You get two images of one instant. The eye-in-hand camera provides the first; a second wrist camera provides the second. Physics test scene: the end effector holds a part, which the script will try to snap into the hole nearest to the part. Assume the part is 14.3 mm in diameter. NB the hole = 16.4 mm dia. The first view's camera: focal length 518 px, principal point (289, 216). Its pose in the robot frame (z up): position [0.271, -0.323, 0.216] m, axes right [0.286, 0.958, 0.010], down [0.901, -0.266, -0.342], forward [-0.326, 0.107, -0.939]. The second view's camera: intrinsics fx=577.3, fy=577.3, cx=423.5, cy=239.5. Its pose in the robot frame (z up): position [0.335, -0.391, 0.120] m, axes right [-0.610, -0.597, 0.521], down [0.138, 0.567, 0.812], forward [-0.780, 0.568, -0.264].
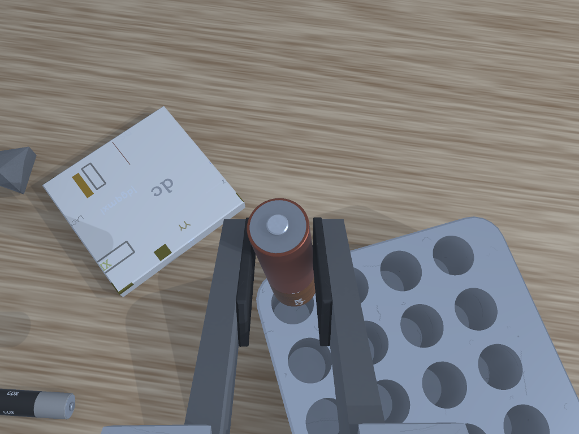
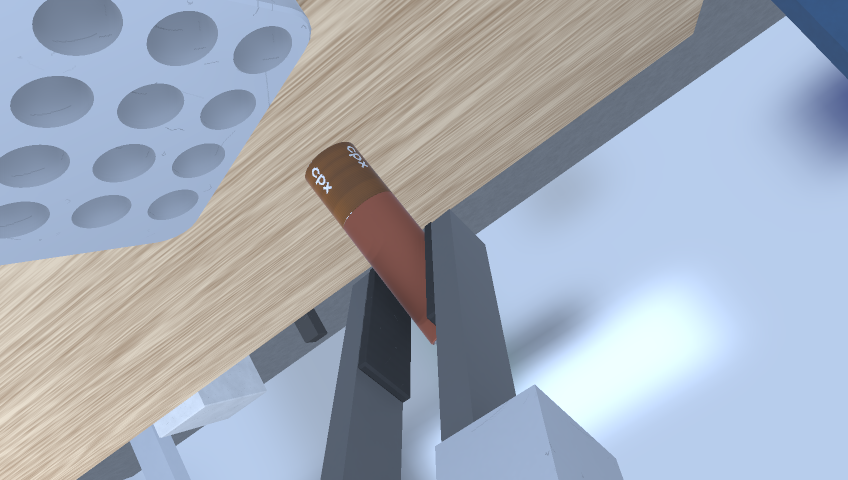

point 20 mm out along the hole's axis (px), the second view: (298, 108)
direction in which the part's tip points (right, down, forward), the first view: [0.08, 0.38, 0.92]
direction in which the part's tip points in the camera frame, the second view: [-0.61, -0.75, 0.25]
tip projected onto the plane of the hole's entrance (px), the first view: (292, 306)
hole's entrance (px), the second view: (263, 50)
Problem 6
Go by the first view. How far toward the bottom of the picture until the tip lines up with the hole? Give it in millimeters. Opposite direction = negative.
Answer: -1.2
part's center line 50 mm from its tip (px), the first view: (277, 226)
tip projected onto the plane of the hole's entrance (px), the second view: (260, 49)
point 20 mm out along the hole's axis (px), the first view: (293, 292)
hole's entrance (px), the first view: (292, 302)
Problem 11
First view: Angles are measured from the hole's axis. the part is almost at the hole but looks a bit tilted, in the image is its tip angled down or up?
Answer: its tip is angled down.
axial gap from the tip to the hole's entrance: 37.5 mm
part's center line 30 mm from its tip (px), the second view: (403, 256)
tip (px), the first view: (294, 284)
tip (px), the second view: (329, 162)
